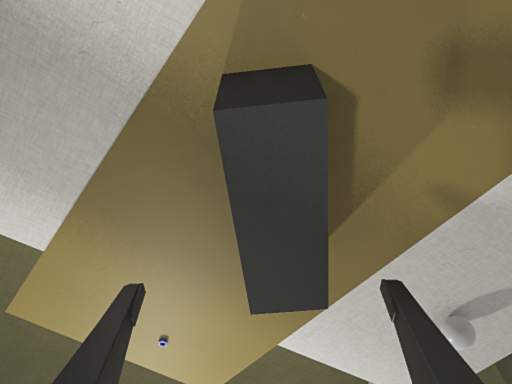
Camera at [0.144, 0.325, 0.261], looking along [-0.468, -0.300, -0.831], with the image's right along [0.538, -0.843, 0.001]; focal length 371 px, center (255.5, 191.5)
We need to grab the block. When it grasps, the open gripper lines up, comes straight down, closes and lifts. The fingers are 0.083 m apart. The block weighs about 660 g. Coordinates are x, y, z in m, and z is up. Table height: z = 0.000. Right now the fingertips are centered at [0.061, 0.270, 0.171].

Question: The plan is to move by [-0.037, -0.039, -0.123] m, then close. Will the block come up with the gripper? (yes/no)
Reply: yes

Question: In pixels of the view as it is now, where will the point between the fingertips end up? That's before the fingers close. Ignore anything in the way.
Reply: [277, 203]

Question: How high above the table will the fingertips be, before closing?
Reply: 0.048 m

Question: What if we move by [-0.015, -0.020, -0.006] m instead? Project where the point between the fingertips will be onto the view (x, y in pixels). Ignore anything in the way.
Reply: [282, 313]

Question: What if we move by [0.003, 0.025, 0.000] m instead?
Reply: [204, 252]

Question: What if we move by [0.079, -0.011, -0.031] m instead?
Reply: [419, 87]

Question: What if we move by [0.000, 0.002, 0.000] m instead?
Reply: [257, 283]

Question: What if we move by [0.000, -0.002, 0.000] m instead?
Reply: [267, 287]

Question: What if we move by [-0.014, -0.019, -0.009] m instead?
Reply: [283, 305]

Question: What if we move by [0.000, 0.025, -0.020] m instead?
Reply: [205, 219]

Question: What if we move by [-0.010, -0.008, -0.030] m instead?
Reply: [264, 253]
